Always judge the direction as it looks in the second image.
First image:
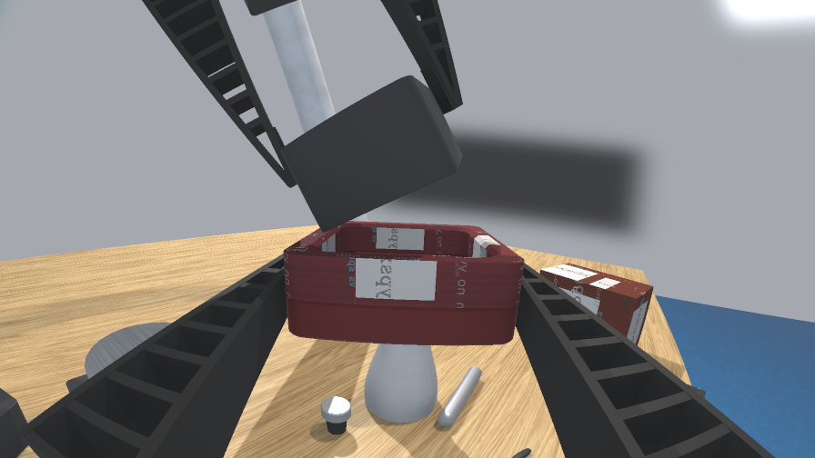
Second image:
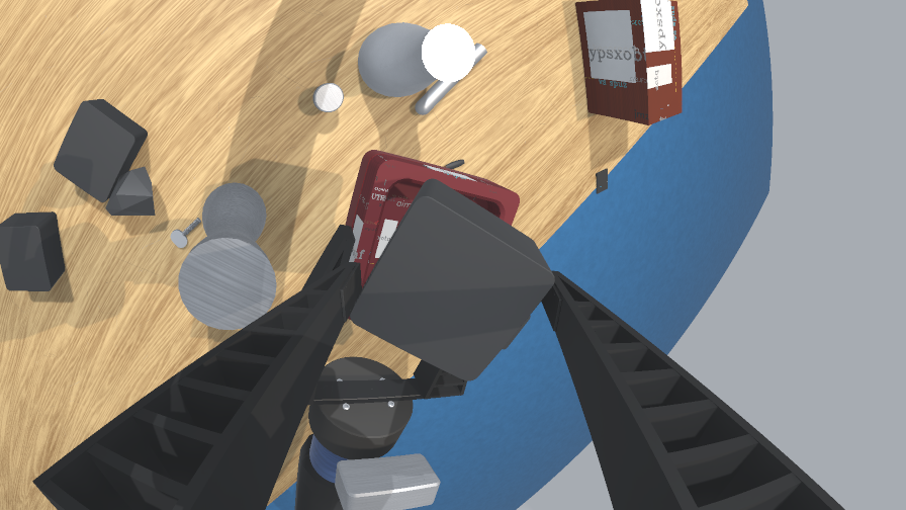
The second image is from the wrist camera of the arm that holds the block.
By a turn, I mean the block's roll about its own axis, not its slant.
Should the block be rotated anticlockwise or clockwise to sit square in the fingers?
anticlockwise

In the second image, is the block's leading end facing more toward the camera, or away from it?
away
